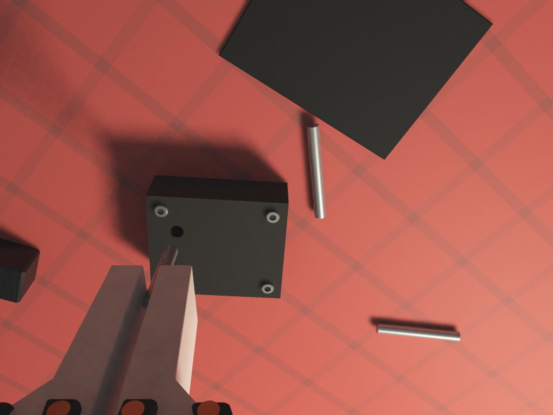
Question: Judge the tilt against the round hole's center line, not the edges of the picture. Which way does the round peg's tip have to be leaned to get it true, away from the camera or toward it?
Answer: Toward
